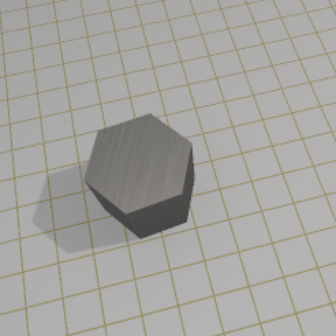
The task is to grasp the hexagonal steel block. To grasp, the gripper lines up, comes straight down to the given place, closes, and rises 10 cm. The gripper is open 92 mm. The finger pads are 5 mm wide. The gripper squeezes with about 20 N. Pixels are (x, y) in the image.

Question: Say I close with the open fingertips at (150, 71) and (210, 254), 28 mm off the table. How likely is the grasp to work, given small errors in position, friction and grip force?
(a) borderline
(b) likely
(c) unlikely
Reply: a
